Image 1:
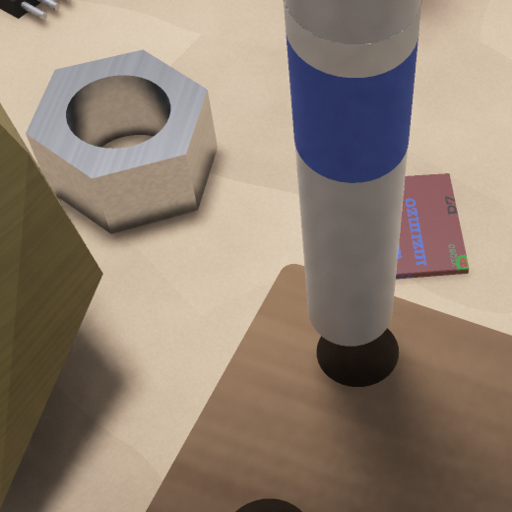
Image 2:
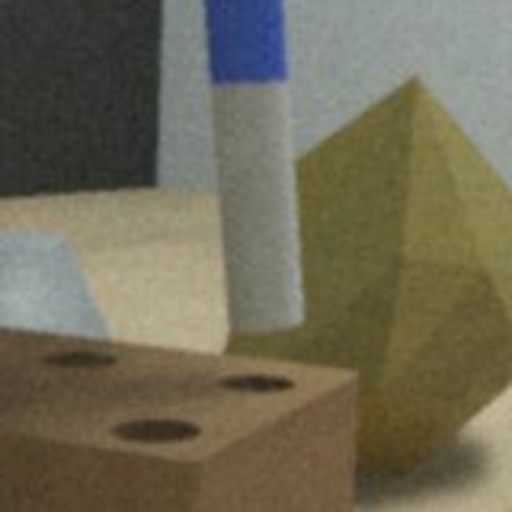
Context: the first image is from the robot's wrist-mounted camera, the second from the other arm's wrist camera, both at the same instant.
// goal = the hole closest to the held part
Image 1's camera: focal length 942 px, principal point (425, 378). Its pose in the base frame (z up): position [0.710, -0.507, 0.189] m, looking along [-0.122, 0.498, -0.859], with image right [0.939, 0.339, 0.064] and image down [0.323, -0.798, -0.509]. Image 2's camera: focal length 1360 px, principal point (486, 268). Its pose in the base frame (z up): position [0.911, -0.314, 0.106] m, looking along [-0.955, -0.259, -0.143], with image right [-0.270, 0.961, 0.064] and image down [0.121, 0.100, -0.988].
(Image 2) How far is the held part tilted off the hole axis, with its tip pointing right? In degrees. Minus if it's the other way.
6
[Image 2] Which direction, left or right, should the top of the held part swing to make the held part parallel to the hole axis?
Right
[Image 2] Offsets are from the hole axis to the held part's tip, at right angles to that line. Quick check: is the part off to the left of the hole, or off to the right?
It's off to the right.
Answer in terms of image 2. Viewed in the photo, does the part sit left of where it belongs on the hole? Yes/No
No
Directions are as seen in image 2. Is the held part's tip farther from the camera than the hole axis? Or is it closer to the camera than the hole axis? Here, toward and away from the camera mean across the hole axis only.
Farther
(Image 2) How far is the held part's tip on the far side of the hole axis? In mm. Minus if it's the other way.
1.2
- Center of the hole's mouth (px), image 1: (357, 351)
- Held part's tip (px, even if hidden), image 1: (350, 311)
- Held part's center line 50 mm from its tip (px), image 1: (351, 116)
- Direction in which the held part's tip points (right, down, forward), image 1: [-0.08, 0.41, 0.91]
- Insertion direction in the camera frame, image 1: [-0.06, 0.51, 0.86]
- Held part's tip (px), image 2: (265, 325)
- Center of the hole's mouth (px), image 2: (257, 383)
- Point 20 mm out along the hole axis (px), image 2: (261, 281)
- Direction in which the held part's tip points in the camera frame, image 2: [0.04, 0.99, 0.16]
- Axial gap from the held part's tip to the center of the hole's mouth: 11.2 mm
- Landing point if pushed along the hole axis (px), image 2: (263, 382)
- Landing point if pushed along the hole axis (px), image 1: (350, 346)
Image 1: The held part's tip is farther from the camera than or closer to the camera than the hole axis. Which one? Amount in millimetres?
Farther, 1.1 mm
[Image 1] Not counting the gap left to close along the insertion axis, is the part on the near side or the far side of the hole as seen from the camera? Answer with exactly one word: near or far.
far
